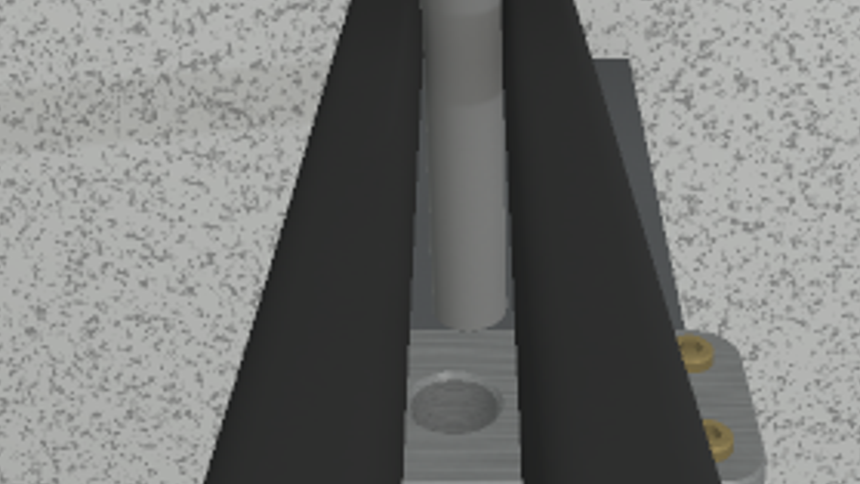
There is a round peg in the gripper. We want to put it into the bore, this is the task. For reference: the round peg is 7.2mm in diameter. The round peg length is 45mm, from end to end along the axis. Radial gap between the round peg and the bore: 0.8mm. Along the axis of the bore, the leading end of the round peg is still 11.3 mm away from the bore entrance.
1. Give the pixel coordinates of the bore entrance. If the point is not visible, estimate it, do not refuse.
(454,402)
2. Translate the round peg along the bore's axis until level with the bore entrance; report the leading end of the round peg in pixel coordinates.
(469,405)
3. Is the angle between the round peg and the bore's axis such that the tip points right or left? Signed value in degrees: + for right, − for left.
1
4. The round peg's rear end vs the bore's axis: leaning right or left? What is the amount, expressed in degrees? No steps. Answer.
left, 1°
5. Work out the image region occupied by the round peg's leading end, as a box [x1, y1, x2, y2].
[433, 289, 506, 333]
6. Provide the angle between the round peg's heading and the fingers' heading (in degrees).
89°
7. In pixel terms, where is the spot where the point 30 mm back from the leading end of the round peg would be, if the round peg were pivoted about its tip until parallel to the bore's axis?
(470,34)
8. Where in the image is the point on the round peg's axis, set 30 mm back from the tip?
(462,38)
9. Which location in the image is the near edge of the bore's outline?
(454,430)
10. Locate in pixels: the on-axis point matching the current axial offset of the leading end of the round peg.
(454,307)
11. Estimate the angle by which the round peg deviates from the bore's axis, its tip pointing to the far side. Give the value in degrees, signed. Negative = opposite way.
1
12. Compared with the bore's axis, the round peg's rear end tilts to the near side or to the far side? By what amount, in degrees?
near side, 1°
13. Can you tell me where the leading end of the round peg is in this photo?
(469,311)
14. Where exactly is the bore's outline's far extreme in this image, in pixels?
(454,374)
